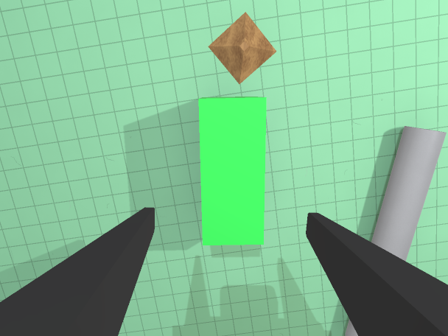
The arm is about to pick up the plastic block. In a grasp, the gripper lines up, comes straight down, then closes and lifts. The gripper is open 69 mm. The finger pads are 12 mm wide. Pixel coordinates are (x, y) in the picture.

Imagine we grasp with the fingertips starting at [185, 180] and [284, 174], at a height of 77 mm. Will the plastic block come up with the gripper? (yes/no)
no
